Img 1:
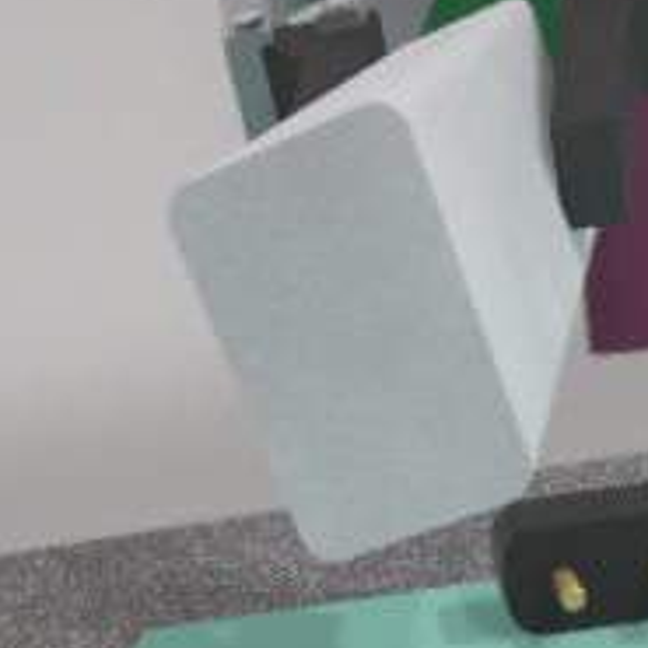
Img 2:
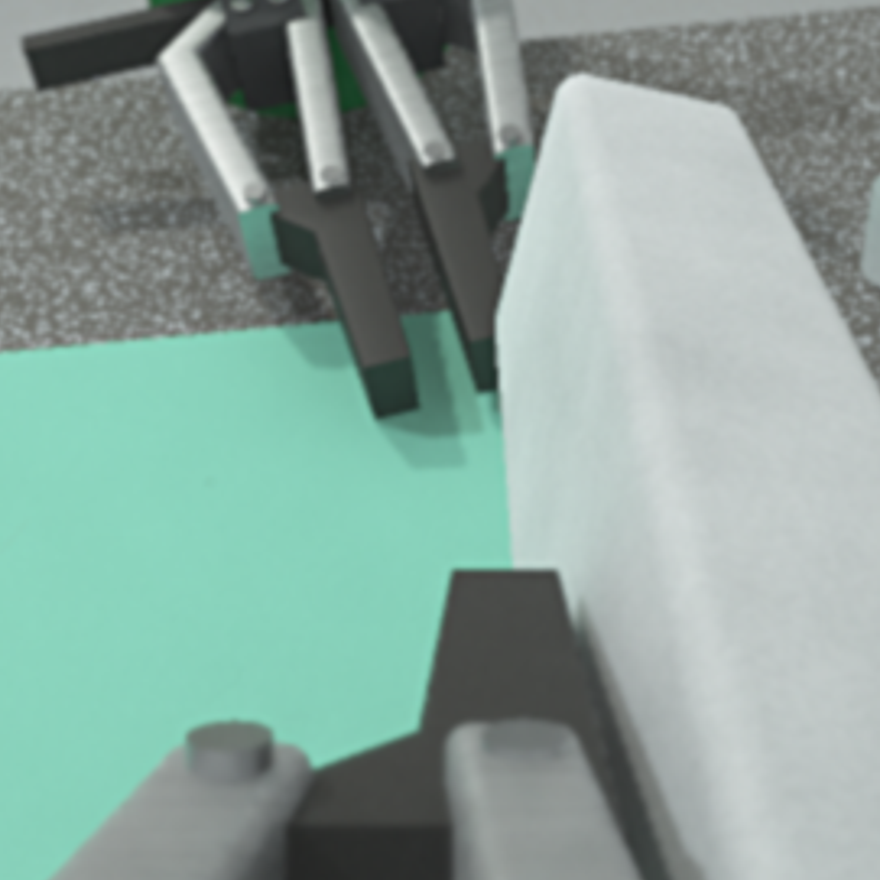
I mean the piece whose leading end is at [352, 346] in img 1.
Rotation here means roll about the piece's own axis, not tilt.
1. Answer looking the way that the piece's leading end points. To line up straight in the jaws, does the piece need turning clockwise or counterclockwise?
Counterclockwise
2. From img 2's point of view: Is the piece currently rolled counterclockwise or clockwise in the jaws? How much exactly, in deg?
13° clockwise
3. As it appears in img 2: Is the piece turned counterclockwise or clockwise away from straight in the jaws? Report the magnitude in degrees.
13° clockwise
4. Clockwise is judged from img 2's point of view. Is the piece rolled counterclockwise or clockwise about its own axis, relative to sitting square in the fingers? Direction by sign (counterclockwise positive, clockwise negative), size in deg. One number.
-13
